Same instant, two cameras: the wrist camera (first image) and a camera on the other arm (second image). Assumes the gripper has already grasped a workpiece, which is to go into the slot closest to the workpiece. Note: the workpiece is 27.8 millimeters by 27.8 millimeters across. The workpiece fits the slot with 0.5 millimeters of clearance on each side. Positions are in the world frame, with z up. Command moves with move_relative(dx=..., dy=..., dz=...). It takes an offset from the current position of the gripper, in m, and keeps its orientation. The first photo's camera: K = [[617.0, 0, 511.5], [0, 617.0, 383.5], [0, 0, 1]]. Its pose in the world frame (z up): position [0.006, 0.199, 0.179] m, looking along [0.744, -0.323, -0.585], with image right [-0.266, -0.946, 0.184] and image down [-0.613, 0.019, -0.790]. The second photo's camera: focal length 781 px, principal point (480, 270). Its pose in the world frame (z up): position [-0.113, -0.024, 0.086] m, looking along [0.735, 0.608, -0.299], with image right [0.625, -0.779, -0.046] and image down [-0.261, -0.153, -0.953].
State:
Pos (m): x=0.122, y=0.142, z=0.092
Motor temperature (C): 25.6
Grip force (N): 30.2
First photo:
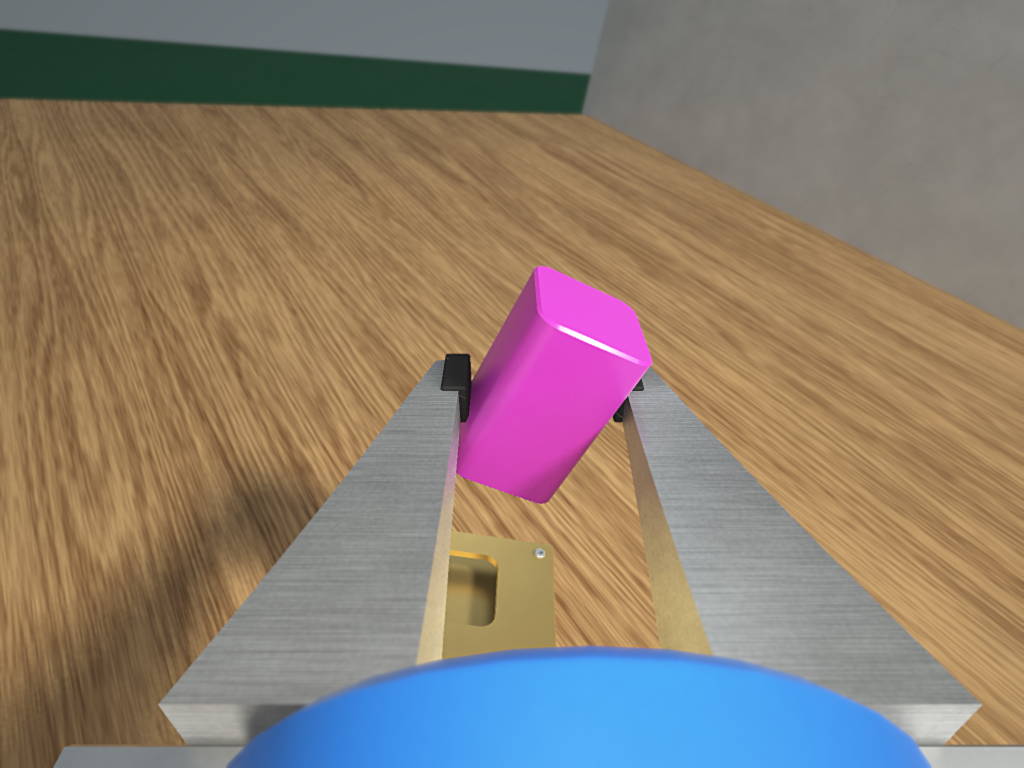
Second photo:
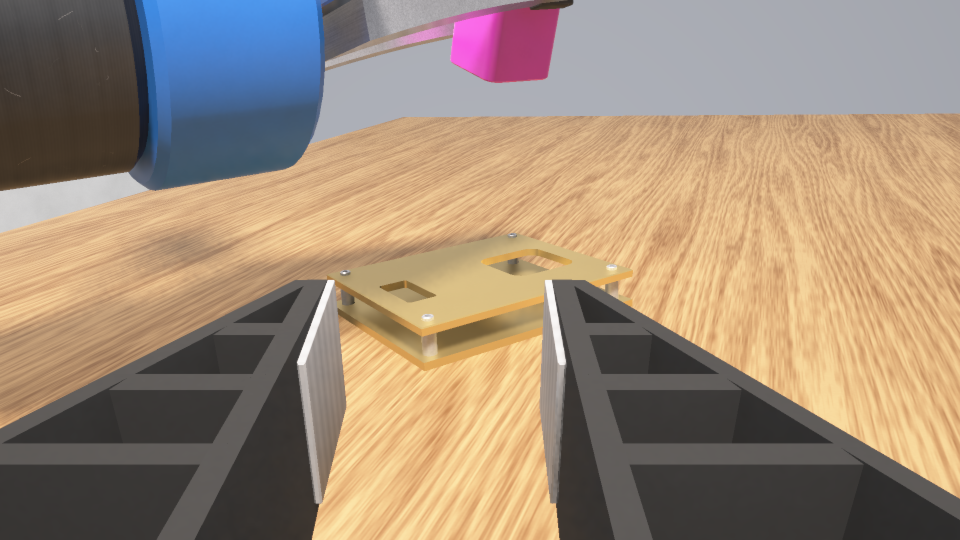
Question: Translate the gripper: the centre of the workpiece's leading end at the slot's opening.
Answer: move_relative(dx=0.012, dy=-0.001, dz=-0.074)
